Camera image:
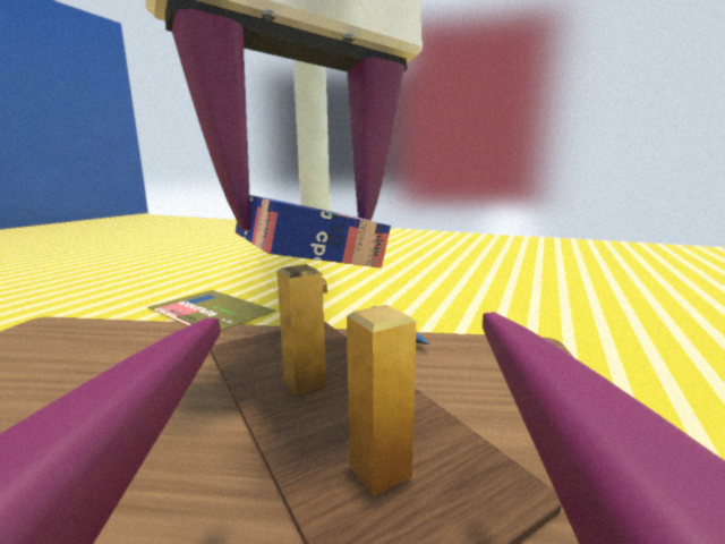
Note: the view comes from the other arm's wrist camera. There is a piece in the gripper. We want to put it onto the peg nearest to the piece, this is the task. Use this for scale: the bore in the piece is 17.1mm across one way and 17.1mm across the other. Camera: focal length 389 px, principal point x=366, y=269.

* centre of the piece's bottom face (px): x=305, y=249
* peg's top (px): x=299, y=268
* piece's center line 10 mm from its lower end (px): x=310, y=226
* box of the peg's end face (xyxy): [281, 264, 317, 273]
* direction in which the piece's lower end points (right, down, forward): [-0.21, 0.97, 0.14]
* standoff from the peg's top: 7.8 mm
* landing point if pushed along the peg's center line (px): x=306, y=267
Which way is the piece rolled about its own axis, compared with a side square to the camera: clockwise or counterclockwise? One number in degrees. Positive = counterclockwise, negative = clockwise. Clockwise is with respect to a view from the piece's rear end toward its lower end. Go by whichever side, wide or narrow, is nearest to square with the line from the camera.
24.4
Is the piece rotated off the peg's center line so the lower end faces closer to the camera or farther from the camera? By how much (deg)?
4.1° closer
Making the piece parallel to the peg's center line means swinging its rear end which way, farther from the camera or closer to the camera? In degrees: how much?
4.1° closer
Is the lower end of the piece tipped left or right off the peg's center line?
left
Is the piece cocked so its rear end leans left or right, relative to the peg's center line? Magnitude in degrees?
13.3° right
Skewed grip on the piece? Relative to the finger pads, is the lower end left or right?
left
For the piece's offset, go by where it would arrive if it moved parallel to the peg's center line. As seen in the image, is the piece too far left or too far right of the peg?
Too far right
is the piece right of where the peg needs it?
yes
